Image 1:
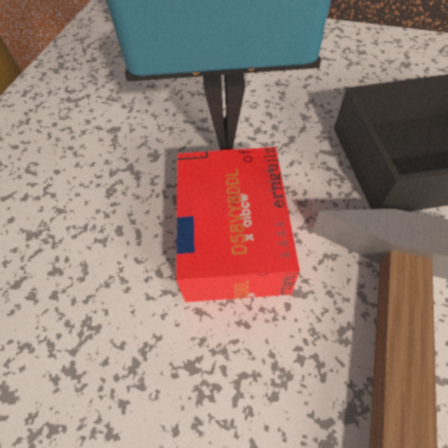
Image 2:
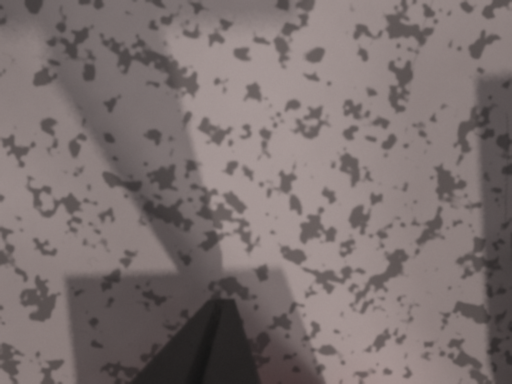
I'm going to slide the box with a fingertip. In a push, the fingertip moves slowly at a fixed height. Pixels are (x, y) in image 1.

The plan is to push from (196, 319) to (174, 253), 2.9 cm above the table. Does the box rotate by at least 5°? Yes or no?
Yes
